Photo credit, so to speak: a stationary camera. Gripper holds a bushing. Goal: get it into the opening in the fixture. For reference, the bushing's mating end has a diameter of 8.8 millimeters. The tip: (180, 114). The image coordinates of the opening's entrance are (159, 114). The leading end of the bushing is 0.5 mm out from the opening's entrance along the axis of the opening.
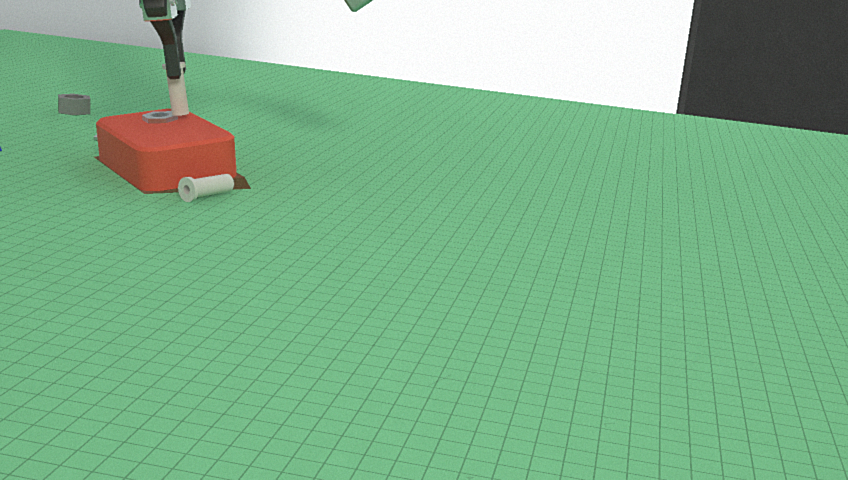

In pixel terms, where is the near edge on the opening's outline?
(159, 116)
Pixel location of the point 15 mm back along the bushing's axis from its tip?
(176, 85)
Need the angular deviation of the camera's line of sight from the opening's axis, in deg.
77.1°
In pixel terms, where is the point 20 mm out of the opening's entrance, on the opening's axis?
(156, 77)
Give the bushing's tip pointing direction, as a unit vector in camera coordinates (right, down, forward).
[0.07, 0.95, 0.30]
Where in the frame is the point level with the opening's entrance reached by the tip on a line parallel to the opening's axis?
(180, 114)
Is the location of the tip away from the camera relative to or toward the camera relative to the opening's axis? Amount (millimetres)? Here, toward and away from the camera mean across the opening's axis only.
Can't tell exactly from this view: somewhere between 9.0 mm toward and 2.0 mm away. A closer look or another angle would help.
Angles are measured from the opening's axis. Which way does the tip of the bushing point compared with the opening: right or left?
Right
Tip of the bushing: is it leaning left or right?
Right.
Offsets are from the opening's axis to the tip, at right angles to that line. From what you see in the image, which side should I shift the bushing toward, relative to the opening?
The left
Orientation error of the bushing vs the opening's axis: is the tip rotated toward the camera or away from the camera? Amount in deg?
toward, 3.3°
